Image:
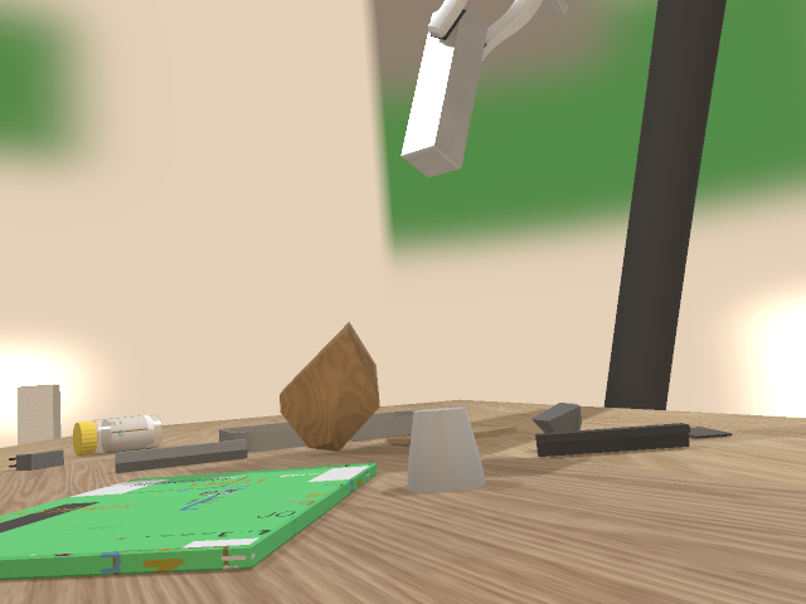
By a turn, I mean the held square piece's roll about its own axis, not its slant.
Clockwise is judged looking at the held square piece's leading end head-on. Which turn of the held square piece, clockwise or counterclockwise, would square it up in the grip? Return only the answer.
Clockwise
